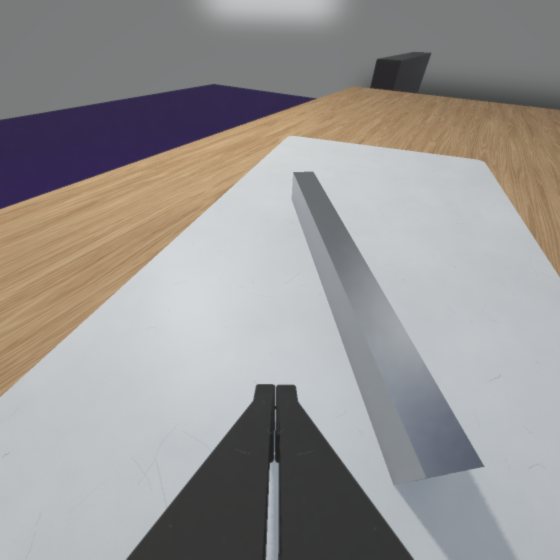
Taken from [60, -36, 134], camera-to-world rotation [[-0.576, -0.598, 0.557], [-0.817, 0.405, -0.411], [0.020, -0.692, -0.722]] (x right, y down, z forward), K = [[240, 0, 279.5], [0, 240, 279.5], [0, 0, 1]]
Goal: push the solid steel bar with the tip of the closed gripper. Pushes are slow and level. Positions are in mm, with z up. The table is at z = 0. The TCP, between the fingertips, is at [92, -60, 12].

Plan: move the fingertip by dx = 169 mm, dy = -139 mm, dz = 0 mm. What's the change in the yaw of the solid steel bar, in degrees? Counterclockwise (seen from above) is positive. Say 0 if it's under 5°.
0

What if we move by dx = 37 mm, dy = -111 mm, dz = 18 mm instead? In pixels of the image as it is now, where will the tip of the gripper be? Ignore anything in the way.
[375, 247]
